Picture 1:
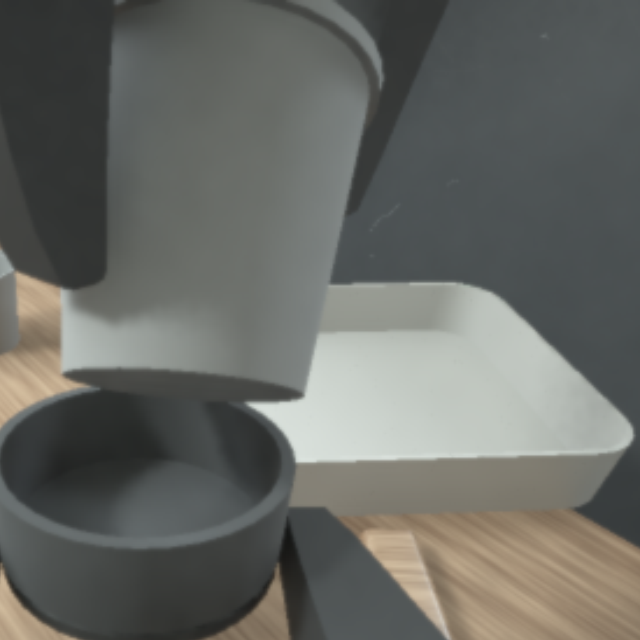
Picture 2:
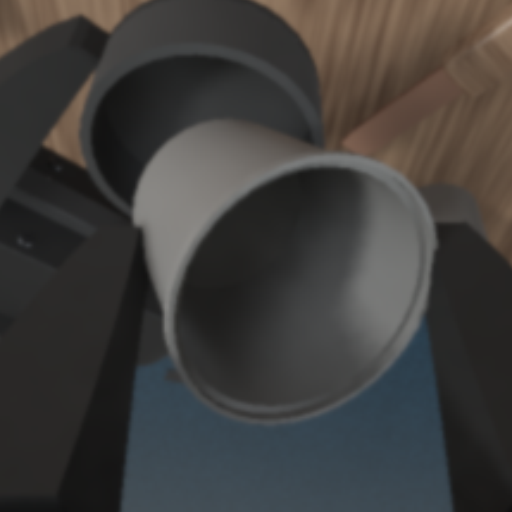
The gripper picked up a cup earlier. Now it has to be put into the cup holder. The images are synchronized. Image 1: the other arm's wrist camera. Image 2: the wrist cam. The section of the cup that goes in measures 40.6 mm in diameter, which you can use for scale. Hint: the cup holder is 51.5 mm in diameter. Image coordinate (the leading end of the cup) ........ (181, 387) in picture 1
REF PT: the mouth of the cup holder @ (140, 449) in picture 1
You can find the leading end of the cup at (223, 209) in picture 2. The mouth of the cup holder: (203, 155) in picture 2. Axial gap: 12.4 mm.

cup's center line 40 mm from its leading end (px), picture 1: (208, 127)
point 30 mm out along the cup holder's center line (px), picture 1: (141, 276)
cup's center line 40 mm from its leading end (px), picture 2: (301, 289)
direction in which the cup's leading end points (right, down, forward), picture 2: [-0.41, -0.43, 0.80]
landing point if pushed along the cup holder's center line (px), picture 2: (225, 172)
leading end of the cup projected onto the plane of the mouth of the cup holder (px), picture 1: (178, 451)
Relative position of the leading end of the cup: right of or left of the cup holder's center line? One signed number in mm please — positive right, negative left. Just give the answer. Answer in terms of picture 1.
7.1
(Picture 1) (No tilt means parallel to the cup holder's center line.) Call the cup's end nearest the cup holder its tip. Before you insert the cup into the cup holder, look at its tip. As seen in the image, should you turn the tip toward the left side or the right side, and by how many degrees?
The right side, 3.9 degrees
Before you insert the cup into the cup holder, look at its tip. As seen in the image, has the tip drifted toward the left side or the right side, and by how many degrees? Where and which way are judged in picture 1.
The left side, 3.9 degrees
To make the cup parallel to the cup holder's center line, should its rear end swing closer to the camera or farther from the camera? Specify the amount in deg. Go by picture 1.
closer, 31.7 degrees
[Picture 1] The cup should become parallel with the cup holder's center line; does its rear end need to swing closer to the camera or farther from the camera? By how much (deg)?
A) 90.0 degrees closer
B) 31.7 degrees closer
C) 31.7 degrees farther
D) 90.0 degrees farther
B
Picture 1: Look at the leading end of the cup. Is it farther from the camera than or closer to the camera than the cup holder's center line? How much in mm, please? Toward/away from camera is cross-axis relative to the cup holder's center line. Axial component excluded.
closer, 0.5 mm
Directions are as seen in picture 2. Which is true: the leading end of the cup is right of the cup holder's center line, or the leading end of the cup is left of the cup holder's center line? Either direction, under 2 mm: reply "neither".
right
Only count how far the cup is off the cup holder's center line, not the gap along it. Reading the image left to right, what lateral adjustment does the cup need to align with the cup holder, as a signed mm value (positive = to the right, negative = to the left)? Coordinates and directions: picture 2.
-5.5 mm
